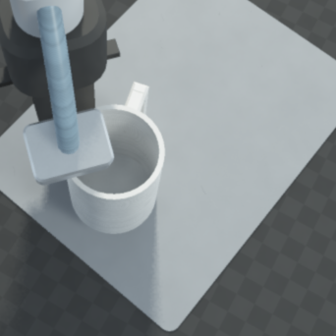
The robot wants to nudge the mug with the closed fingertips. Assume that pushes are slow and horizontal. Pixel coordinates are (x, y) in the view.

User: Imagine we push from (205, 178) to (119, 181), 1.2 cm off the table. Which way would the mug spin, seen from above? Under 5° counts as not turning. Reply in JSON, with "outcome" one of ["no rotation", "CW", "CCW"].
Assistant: {"outcome": "no rotation"}
